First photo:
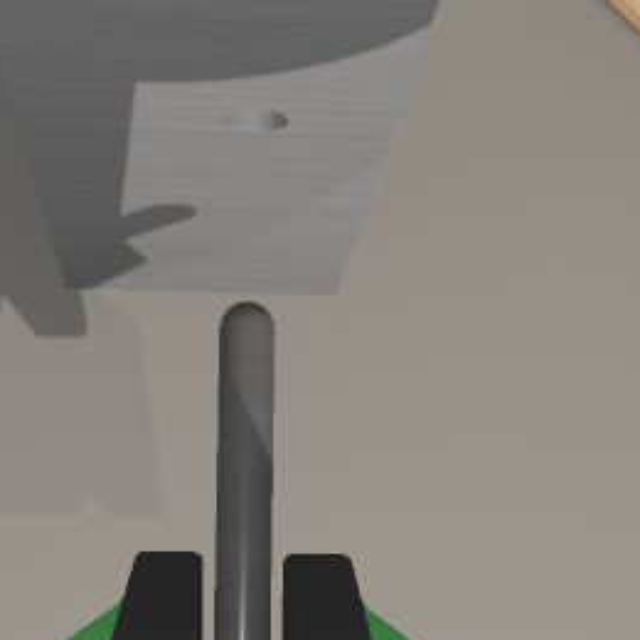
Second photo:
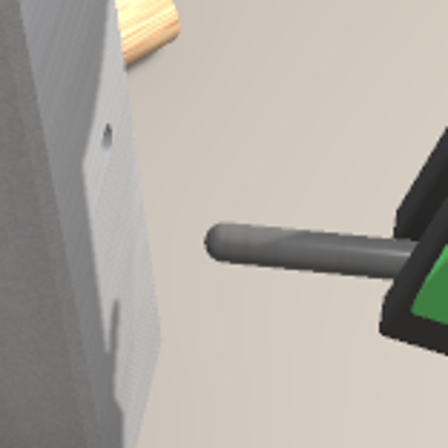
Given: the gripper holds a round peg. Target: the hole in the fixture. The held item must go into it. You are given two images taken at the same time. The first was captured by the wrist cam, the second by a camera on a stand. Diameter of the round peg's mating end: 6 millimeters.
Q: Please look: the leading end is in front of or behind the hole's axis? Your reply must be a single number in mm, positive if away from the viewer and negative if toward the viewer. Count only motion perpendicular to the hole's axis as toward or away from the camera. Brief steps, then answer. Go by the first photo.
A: The first photo: leading end at (247, 302), hole at (255, 121)
The second photo: leading end at (205, 240), hole at (106, 145)
Let g be the gap along the axis, d the offset away from the first photo's camera, and s the offset to the right in the first photo
s ≈ -0.5 mm
In the first photo it looks 18.8 mm out along the axis: 0.94 g + 0.35 d = 18.8
In the second photo it looks 12.5 mm across the axis (down is positive): 0.63 d - 0.77 s = 12.5
Solving: g = 12.8 mm, d = 19.2 mm
Answer: 19.2
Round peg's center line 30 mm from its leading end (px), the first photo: (243, 581)
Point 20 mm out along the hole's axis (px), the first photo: (252, 326)
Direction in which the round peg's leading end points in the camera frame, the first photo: [0.02, -1.00, 0.07]
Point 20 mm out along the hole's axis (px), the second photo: (246, 158)
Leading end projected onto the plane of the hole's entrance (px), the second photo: (119, 231)
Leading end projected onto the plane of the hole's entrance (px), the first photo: (249, 185)
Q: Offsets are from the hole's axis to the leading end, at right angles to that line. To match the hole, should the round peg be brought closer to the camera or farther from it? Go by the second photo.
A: Closer
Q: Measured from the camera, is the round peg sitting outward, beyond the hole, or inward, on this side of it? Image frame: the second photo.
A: Outward
